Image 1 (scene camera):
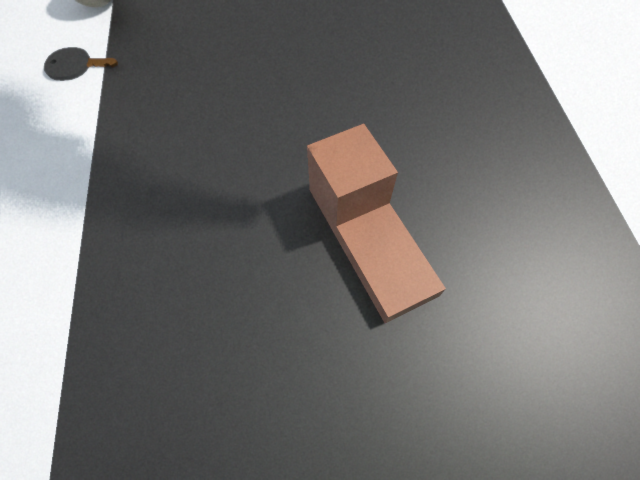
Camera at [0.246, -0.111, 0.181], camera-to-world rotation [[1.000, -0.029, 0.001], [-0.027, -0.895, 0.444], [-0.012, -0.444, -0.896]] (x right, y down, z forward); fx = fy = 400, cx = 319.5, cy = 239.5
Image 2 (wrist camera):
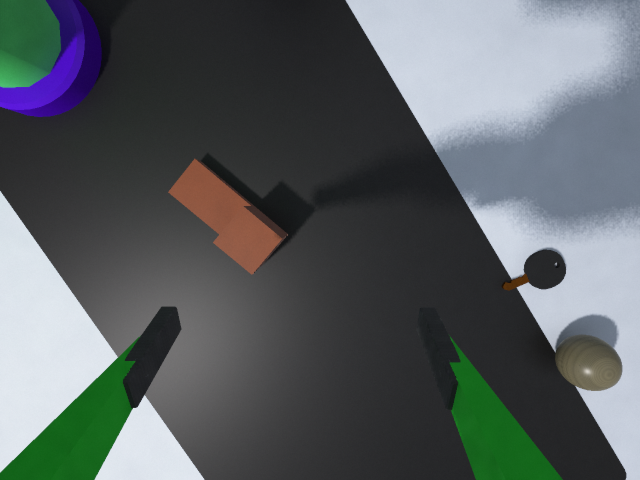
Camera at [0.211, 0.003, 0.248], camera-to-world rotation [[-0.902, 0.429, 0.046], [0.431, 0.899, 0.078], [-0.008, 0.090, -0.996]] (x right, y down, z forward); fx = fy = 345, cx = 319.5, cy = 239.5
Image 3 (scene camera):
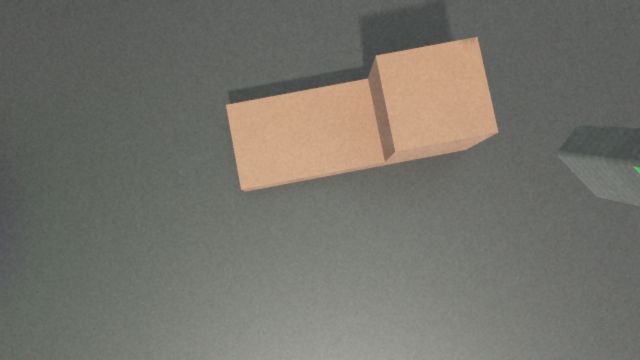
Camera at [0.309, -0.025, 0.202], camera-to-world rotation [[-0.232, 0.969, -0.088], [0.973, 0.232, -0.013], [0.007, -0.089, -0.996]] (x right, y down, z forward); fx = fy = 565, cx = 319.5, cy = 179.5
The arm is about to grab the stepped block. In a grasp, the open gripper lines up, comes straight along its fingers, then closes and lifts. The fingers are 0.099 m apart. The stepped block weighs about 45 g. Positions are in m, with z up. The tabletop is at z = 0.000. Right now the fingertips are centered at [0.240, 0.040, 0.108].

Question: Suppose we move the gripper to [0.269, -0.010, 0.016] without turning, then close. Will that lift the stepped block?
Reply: Yes.

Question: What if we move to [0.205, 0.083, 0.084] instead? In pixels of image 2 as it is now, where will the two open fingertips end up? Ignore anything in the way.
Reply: [302, 349] and [504, 350]

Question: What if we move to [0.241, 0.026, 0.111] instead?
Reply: [158, 291] and [403, 292]
